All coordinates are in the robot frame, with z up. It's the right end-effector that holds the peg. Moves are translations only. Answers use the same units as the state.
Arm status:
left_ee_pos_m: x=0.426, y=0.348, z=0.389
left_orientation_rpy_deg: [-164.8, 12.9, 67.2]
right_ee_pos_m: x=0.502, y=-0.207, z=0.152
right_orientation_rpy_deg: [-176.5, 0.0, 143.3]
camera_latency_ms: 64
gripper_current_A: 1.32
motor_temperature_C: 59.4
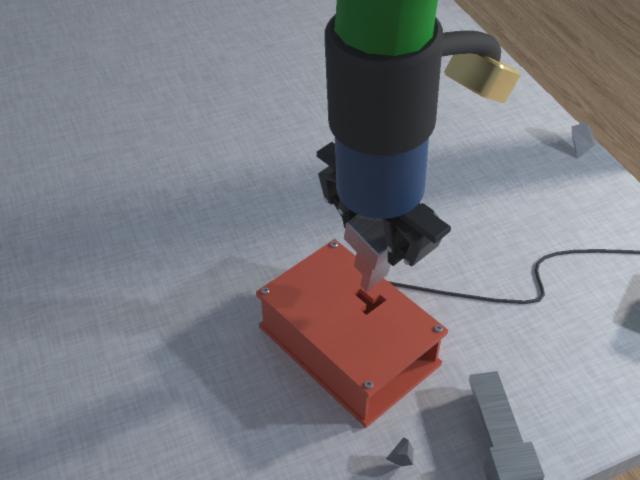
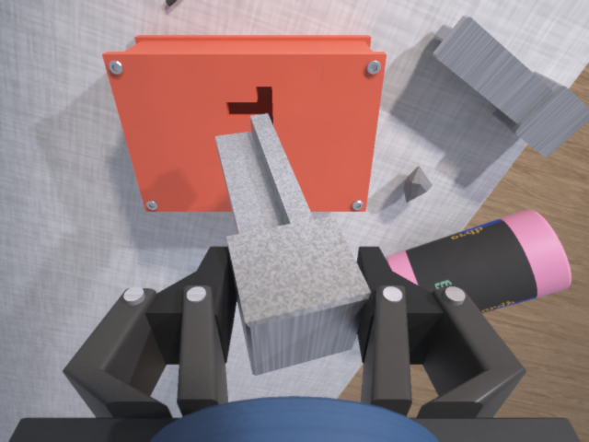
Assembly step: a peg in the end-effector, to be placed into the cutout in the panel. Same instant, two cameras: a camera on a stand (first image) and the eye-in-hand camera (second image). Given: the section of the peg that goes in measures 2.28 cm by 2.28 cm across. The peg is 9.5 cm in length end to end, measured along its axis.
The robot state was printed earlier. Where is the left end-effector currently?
x=0.426, y=0.348, z=0.389
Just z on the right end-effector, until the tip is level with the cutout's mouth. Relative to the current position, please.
x=0.000, y=0.000, z=-0.033
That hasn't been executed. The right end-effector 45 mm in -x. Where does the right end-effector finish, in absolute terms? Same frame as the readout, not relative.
x=0.457, y=-0.207, z=0.152
